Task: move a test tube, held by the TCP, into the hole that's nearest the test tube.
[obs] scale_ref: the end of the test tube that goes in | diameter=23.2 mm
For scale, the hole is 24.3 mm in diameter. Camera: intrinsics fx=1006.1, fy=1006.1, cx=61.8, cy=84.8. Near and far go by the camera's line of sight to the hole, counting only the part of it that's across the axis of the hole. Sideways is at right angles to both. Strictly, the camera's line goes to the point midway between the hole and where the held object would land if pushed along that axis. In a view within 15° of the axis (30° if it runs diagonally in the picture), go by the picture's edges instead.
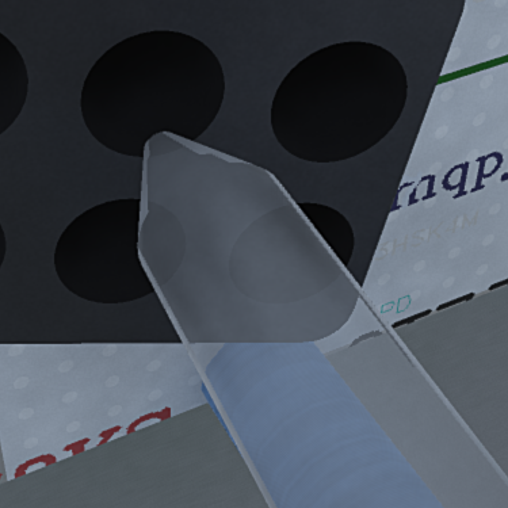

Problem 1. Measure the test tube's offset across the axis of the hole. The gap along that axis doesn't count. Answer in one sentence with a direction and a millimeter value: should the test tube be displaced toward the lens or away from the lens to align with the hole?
It should be displaced 4.5 mm toward the lens.
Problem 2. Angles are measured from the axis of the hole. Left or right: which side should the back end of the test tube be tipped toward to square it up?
Left
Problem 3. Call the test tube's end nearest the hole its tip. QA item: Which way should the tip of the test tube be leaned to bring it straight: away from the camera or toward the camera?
The tip should be leaned 4.7° away from the camera.
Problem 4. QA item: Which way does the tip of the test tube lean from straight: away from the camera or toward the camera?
The tip leans 4.7° toward the camera.
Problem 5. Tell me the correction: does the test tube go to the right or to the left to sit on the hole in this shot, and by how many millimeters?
To the right, 2.1 millimeters
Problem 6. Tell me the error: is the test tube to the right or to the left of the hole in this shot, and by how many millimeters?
To the left, 2.1 millimeters
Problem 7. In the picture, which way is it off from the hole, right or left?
left
